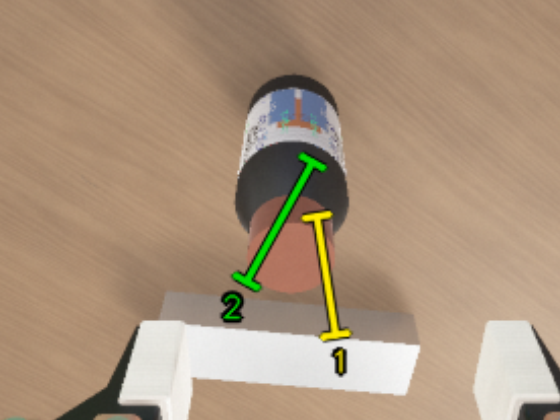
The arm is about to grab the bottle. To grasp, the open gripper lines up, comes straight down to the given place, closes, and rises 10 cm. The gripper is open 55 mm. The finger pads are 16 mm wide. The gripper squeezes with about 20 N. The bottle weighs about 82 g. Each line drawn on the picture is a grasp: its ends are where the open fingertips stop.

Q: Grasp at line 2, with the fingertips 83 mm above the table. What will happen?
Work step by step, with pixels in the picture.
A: Open fingertips: (246, 281) and (312, 162)
Way in: clear.
The fingers overlap it by 20 mm from their tips.
Width at the pads: 29 mm
Once gripped, the pads press on it about 15° from head-on.
Weight: about 82 g
Center of mass: (292, 167), 4 mm horizontally from the middle of where it's gripped
The pads can hold that.
Answer: It's held firmly, and lifts cleanly.
